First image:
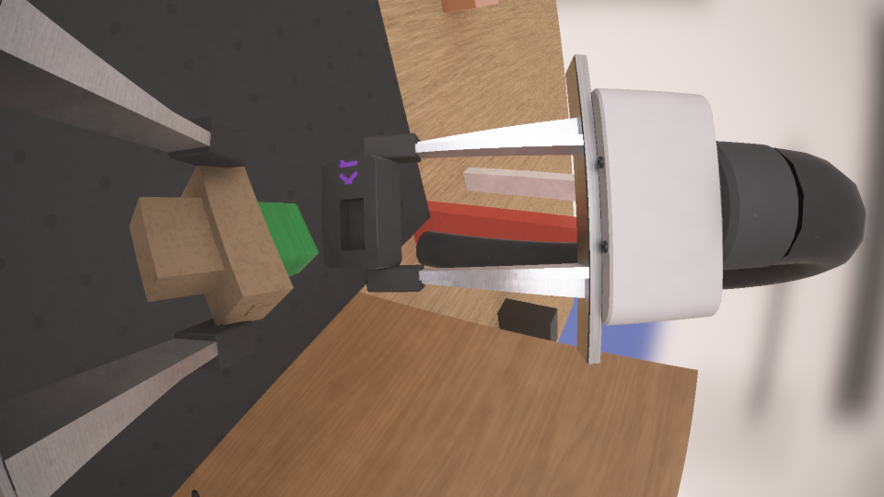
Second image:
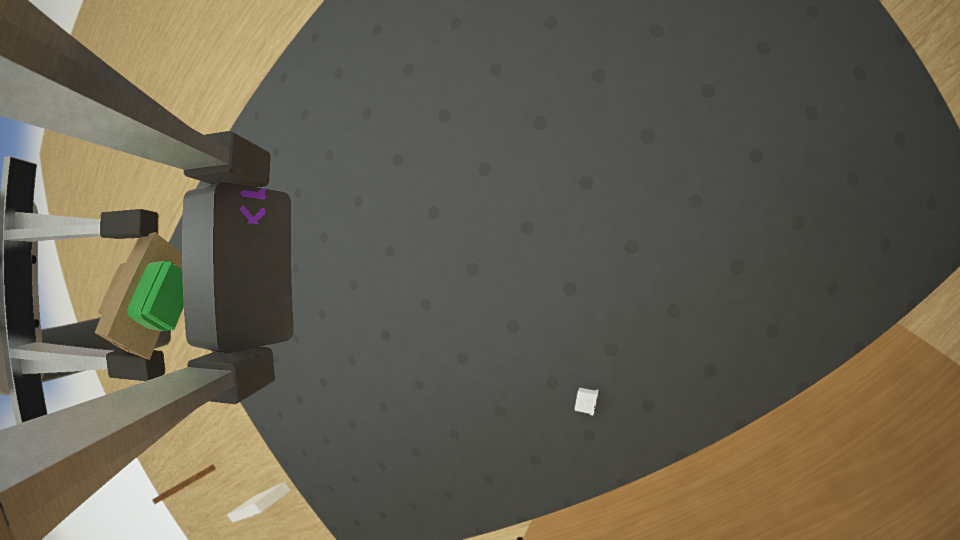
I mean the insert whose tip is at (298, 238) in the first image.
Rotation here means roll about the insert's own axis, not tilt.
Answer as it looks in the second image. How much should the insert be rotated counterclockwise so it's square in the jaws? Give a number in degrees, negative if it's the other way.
32

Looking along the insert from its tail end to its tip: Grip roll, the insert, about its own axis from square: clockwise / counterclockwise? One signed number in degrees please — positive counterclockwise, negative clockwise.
32

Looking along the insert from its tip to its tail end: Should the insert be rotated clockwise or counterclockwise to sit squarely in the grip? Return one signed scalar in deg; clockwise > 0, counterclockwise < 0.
-32

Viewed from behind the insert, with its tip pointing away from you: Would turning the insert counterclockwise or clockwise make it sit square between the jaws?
Clockwise
